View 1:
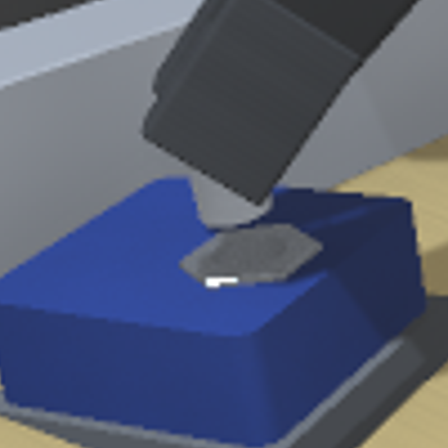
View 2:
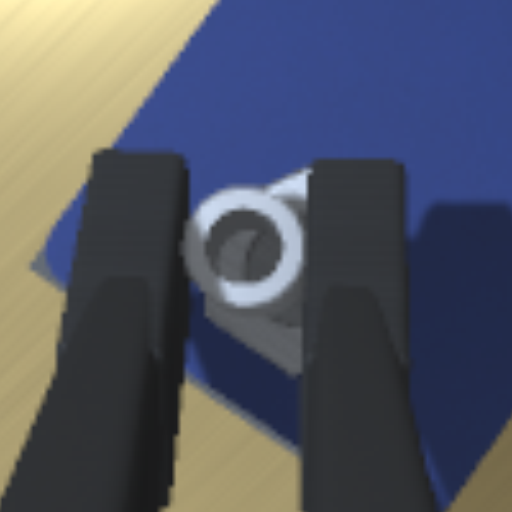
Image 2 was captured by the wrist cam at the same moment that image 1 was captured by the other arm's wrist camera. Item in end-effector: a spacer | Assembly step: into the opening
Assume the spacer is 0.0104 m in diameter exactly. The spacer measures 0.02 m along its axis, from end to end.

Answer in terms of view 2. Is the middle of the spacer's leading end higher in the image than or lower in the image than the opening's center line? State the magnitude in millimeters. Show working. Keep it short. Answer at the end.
Leading end at (253, 264), opening at (302, 270)
Gap along the axis ≈ 8.4 mm
Pushed straight in, it lands at (256, 266)
Its miss has a component of 3.8 px toward the top of the picture
Scale that way ≈ 10.08 px/mm
Offset = 3.8 / 10.08 = 0.4 mm
So: 0.4 mm higher
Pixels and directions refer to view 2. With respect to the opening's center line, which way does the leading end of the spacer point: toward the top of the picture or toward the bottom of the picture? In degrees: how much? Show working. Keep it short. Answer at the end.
Leading end at (253, 264)
20 mm back along its center line: (244, 246)
If it were straight, that would be at (244, 258)
The difference has a component of 11.6 px toward the top of the picture
At about 11.8 px/mm, that's 11.6 / 11.8 = 1.0 mm
Its tail end leans asin(1.0 / 20) = 3° that way, so its leading end points toward the bottom of the picture
So: 3 degrees down
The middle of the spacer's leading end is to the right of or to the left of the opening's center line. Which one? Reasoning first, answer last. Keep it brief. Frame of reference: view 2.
Leading end at (253, 264), opening at (302, 270)
Gap along the axis ≈ 8.4 mm
Pushed straight in, it lands at (256, 266)
Its miss has a component of 45.7 px to the left
Scale that way ≈ 10.25 px/mm
Offset = 45.7 / 10.25 = 4.5 mm
So: left
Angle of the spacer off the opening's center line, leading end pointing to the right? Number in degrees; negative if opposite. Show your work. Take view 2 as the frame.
Leading end at (253, 264)
20 mm back along its center line: (244, 246)
If it were straight, that would be at (244, 258)
The difference has a component of 0.4 px to the left
At about 11.98 px/mm, that's 0.4 / 11.98 = 0.0 mm
Its tail end leans asin(0.0 / 20) = 0° that way
So: 0
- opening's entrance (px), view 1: (249, 251)
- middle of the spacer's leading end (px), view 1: (236, 211)
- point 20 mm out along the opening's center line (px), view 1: (224, 124)
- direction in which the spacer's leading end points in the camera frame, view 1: [0.18, 0.89, 0.43]
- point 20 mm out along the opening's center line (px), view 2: (299, 266)
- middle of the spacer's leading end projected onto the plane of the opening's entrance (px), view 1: (246, 263)
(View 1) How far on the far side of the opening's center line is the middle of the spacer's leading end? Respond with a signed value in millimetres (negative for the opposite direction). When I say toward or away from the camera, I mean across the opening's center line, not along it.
-4.4
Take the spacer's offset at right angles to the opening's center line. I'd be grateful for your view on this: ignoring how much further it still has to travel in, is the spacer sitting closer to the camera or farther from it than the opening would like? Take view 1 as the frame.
closer
